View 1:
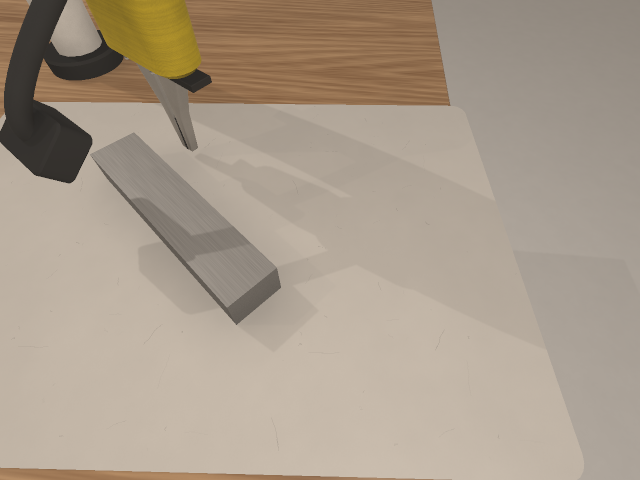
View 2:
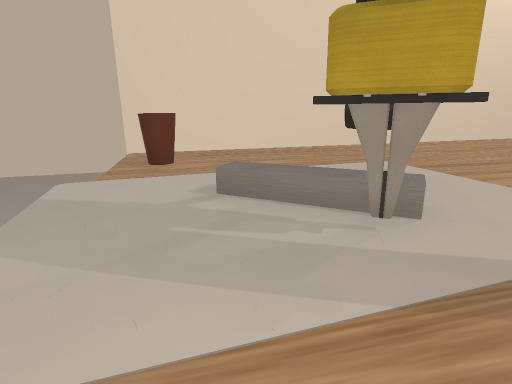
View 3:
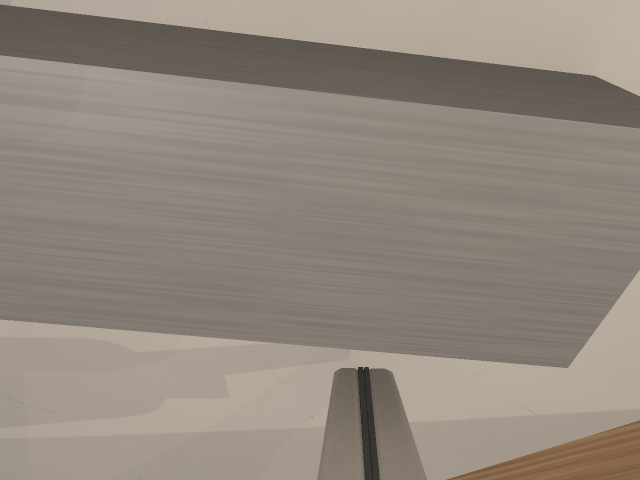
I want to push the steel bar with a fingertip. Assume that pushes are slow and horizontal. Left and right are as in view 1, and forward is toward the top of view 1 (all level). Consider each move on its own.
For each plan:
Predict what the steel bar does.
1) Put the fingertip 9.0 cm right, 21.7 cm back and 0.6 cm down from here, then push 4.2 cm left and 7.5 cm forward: It slides along with almost no turn.
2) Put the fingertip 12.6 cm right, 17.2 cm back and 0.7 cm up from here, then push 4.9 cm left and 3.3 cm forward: It slides along with almost no turn.
